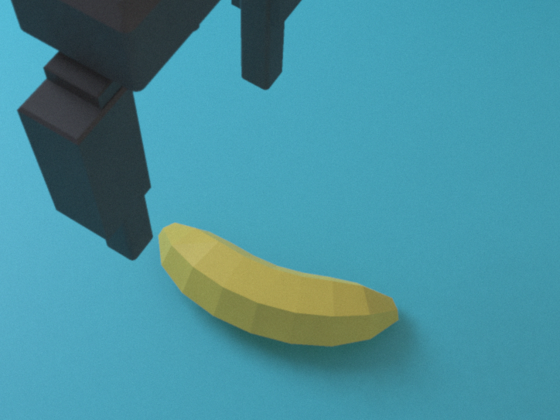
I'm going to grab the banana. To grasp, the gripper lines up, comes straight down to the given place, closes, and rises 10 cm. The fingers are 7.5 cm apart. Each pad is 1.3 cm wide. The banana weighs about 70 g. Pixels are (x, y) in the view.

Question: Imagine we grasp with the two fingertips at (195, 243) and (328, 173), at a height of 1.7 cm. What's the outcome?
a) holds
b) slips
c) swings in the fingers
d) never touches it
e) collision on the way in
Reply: e
